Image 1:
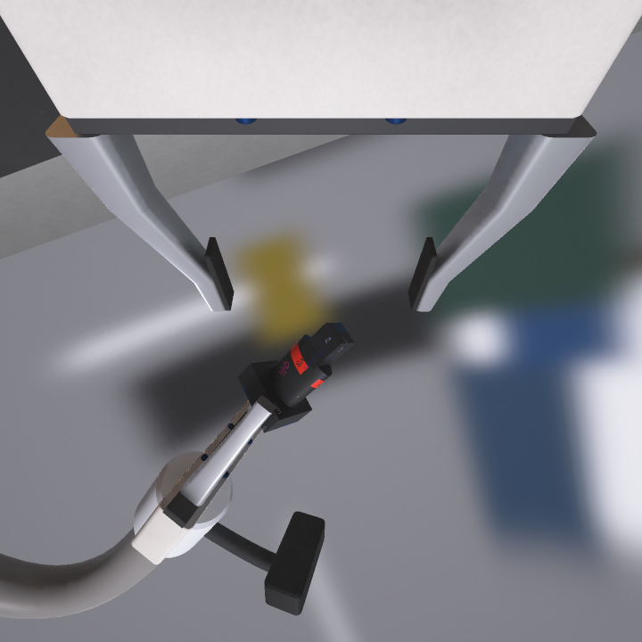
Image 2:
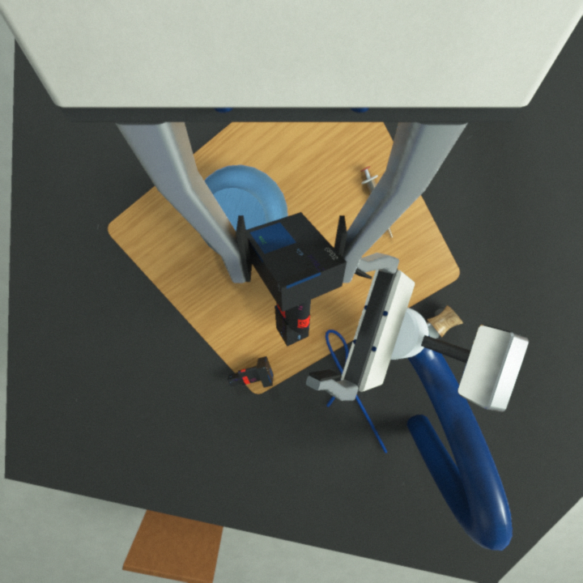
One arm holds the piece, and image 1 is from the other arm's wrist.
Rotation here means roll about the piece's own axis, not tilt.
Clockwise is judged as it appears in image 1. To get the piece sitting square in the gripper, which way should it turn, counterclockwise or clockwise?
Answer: counterclockwise
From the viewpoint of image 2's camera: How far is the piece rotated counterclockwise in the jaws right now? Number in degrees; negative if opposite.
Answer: 28
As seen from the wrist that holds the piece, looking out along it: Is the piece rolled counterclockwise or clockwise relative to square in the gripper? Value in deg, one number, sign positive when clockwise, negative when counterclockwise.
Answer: -28
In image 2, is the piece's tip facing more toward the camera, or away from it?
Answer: away
